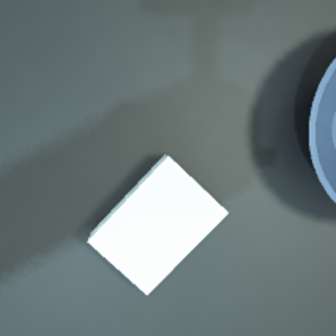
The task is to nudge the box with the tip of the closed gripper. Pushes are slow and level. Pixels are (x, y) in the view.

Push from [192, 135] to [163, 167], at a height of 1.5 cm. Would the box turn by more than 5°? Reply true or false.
true
